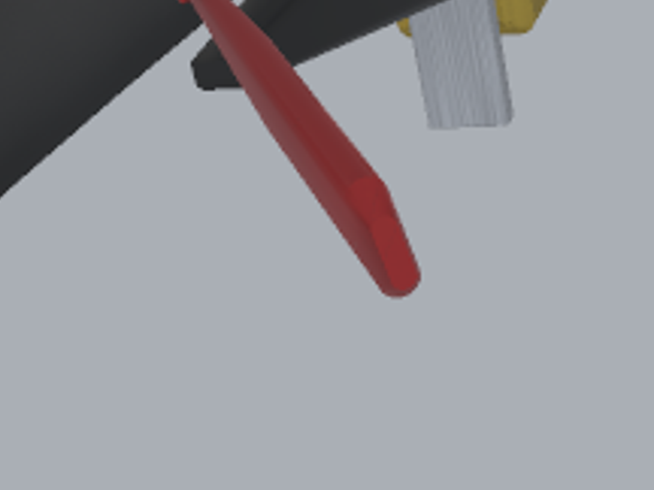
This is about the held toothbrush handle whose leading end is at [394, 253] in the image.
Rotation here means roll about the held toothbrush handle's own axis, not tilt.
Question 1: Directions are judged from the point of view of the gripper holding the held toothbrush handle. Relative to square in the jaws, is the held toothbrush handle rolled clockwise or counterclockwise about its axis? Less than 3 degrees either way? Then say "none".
clockwise
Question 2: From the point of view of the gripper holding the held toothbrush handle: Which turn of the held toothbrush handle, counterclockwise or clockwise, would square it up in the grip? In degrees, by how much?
counterclockwise, 9 degrees
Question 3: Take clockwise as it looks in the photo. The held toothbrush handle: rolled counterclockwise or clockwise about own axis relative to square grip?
counterclockwise
